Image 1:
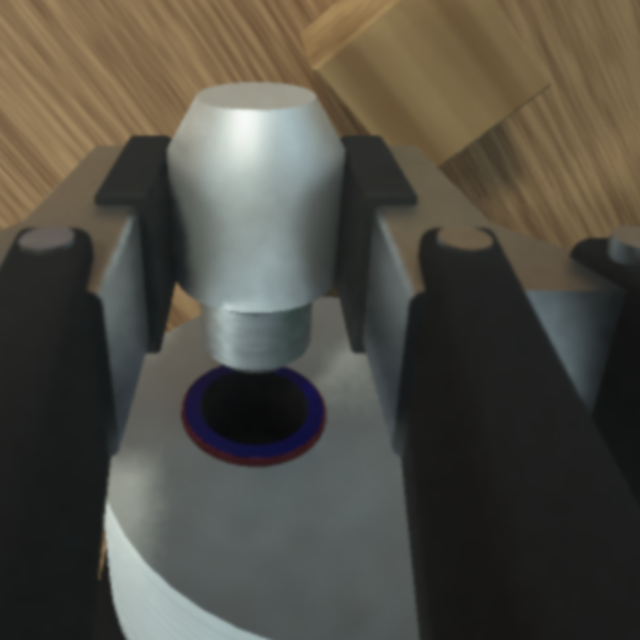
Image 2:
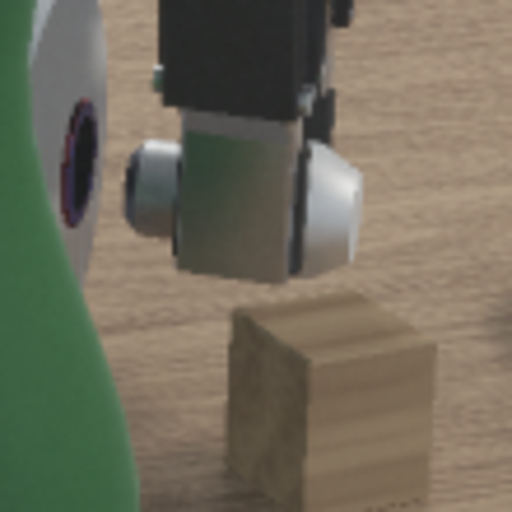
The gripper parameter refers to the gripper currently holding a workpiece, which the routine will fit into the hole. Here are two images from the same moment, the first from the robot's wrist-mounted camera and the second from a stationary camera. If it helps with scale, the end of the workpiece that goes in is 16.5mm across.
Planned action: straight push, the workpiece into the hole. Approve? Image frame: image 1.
No. Move the workpiece 2.8 mm towards the camera. Then slide it straight in.
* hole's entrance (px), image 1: [254, 404]
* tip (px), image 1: [256, 349]
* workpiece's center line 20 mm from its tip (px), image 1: [256, 230]
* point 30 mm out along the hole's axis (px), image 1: [261, 231]
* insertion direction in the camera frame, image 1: [-0.03, 0.90, 0.44]
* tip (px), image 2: [129, 185]
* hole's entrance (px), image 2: [82, 163]
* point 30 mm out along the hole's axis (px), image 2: [253, 185]
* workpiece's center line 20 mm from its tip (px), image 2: [244, 201]
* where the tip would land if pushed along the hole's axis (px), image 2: [82, 179]
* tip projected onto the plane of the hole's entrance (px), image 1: [254, 392]

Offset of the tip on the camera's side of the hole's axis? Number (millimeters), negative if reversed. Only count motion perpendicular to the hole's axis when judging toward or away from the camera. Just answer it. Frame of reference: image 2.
-1.0
